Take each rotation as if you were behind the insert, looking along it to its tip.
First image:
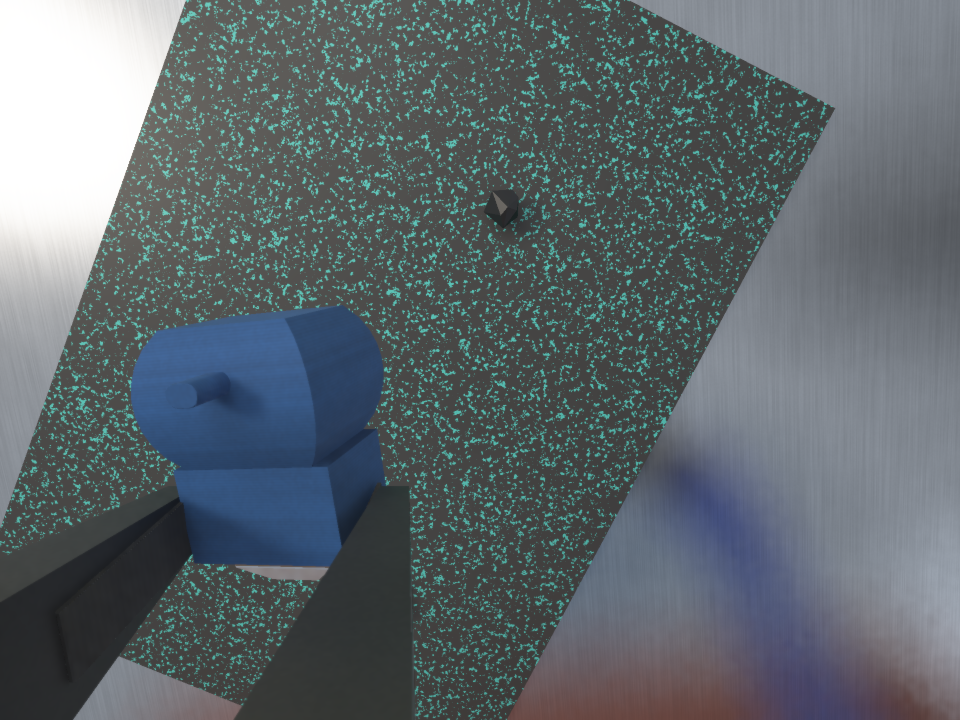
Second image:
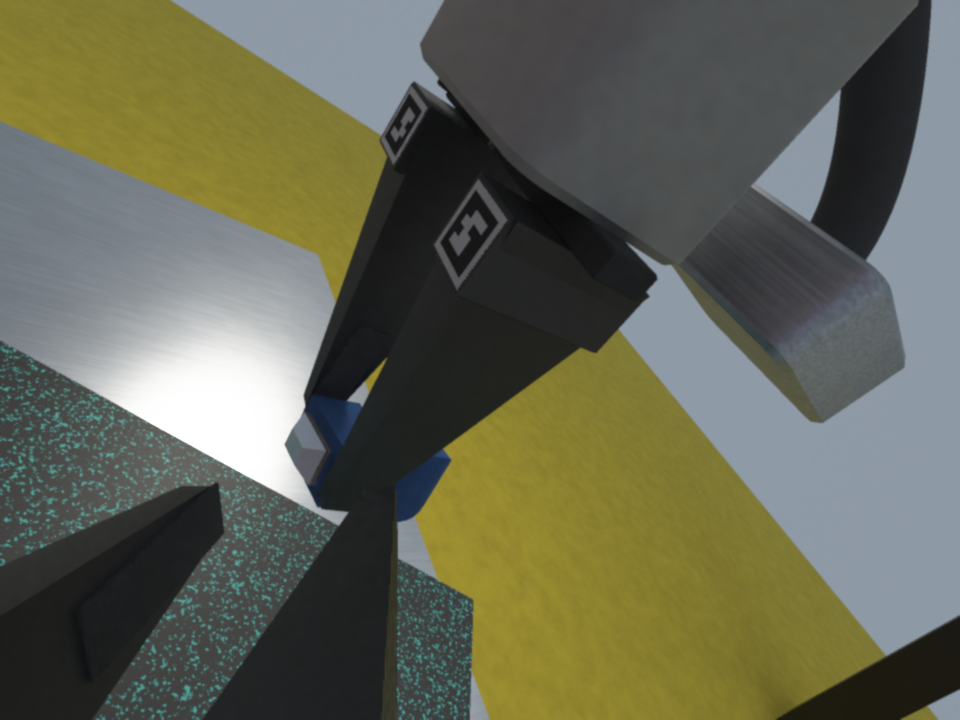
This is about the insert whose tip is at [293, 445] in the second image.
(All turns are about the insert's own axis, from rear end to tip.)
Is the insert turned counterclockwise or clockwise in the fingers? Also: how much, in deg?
Clockwise, 13°
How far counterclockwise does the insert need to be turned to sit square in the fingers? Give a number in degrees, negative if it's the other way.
13
